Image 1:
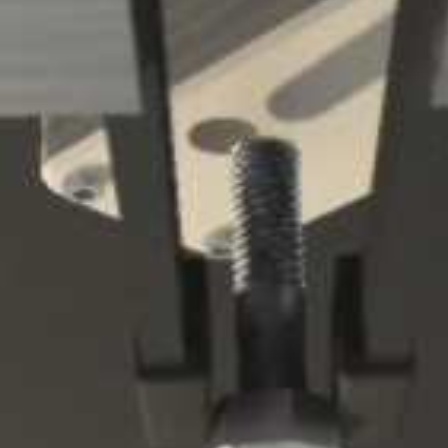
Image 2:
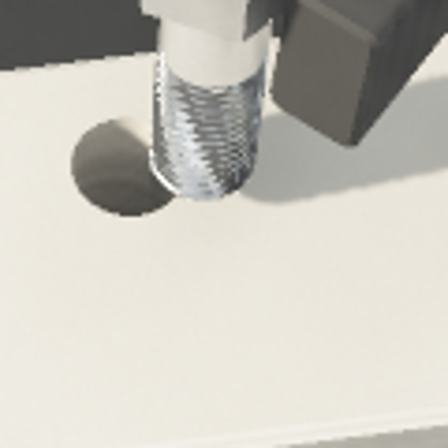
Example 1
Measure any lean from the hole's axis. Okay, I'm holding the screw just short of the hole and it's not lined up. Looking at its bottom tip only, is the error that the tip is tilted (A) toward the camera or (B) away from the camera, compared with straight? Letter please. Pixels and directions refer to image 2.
B

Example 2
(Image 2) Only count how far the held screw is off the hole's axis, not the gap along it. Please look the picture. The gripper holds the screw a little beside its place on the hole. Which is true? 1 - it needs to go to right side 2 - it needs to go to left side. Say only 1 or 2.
2

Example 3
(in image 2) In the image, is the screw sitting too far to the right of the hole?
Yes

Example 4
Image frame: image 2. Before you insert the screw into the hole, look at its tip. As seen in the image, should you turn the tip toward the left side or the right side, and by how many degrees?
The left side, 3 degrees
